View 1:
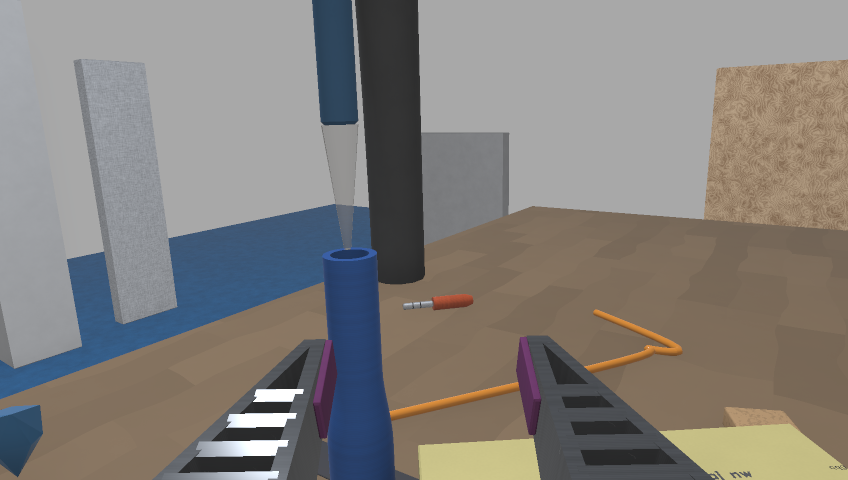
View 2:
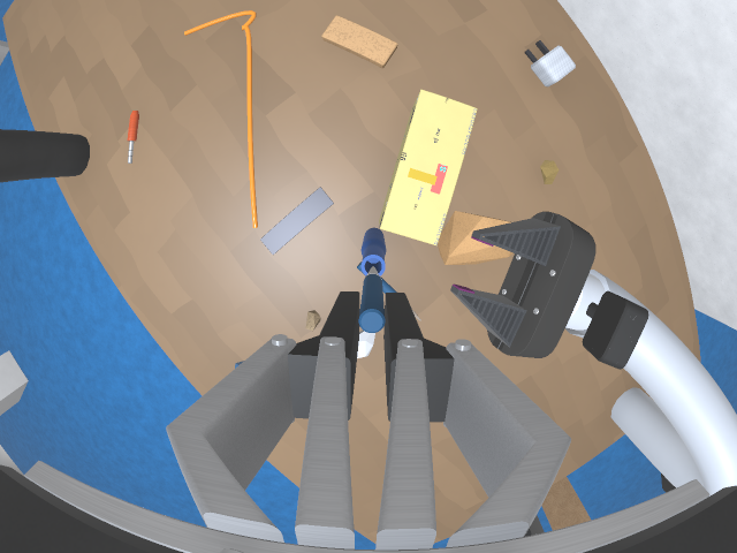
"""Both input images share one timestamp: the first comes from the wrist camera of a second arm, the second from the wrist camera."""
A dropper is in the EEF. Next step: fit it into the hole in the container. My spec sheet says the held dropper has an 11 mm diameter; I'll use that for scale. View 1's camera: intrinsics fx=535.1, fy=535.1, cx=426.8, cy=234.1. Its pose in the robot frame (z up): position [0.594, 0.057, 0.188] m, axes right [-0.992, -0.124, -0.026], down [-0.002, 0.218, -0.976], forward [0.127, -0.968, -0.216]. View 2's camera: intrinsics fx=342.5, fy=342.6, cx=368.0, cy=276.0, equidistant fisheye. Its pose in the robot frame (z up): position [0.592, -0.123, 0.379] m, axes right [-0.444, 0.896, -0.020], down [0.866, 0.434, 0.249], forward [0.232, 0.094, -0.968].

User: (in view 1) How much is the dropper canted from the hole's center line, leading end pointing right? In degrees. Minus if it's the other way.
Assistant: 0
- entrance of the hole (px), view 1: [349, 254]
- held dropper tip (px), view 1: [347, 248]
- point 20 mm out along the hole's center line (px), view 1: [345, 190]
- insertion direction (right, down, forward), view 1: [0.03, 0.98, 0.22]
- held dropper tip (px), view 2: [373, 267]
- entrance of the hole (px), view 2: [373, 266]
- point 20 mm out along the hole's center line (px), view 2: [373, 273]
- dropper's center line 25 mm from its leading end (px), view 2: [373, 277]
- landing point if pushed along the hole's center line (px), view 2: [373, 267]
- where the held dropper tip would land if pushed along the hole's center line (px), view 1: [347, 254]
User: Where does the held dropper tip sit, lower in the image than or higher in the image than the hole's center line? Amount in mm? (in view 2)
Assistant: 0.6 mm lower
